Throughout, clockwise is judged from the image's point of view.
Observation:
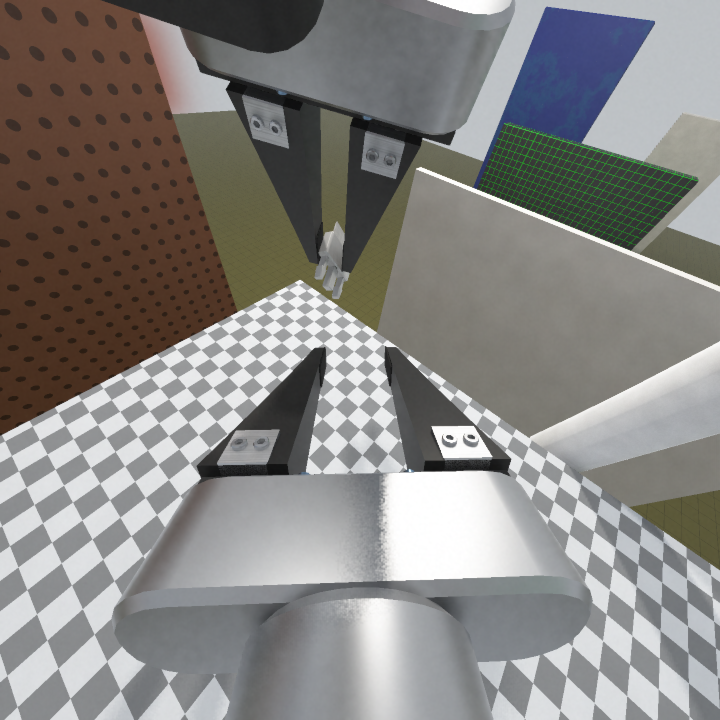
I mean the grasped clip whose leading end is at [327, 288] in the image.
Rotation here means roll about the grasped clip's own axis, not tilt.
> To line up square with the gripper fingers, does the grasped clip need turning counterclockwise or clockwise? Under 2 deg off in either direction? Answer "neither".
clockwise
